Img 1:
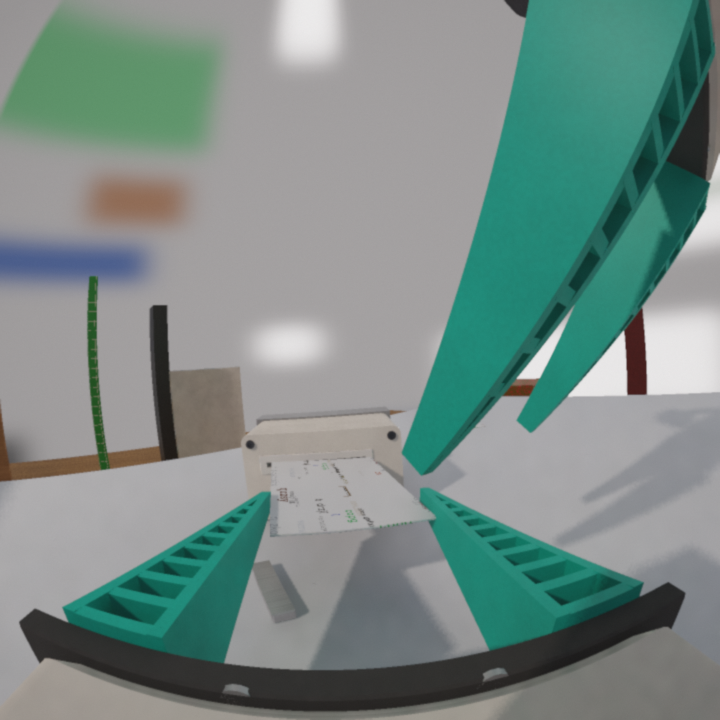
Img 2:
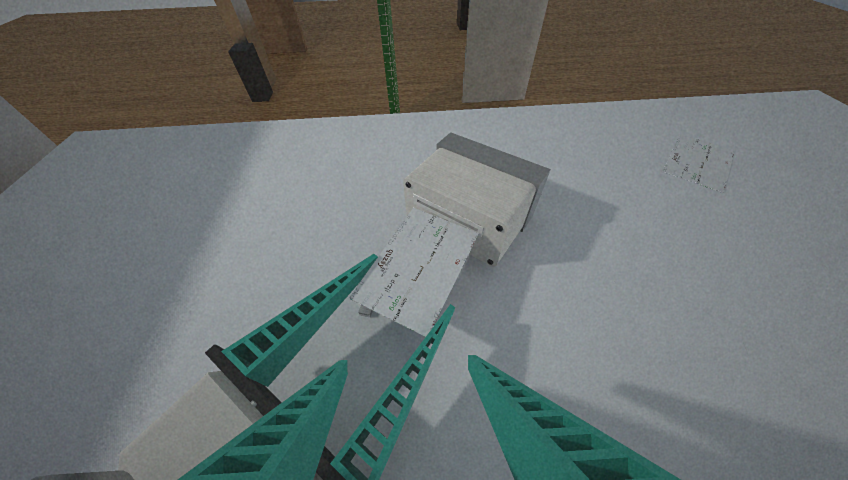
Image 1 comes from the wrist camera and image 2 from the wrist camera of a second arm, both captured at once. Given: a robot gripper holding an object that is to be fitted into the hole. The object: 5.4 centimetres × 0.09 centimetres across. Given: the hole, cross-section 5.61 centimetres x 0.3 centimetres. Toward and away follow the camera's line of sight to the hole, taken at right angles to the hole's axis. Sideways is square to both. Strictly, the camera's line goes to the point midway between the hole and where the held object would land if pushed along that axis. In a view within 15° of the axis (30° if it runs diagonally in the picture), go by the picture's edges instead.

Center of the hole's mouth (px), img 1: (315, 462)
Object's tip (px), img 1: (322, 460)
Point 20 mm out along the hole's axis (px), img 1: (313, 473)
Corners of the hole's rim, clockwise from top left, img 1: (266, 462), (365, 456), (366, 461), (267, 467)
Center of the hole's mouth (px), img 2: (446, 214)
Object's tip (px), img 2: (445, 220)
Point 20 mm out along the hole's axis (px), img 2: (431, 231)
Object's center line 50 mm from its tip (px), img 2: (414, 271)
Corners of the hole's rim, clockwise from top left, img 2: (416, 199), (477, 229), (477, 231), (417, 201)
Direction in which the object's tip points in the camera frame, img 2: [0.44, -0.71, 0.55]
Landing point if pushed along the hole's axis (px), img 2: (450, 214)
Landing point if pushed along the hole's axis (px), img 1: (322, 457)

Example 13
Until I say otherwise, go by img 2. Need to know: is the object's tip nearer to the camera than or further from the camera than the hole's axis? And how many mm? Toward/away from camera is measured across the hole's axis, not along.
Nearer, 4 mm

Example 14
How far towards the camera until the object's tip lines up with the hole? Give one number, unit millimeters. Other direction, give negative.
-4

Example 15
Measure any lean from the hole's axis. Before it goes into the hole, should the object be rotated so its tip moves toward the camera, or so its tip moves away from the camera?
It should be rotated so its tip moves toward the camera.

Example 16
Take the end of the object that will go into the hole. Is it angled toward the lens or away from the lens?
Away from the lens

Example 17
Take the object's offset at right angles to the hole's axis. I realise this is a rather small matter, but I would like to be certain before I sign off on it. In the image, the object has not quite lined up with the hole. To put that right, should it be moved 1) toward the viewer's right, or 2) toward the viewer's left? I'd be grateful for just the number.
2

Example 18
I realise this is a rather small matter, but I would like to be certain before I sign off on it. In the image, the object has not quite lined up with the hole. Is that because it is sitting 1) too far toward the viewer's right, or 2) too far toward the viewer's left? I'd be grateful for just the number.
1

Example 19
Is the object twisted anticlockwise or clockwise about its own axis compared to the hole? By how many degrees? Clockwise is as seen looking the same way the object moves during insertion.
Clockwise, 3°

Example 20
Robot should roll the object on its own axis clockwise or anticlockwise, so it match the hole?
anticlockwise

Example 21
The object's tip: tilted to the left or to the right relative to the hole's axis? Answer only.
Left
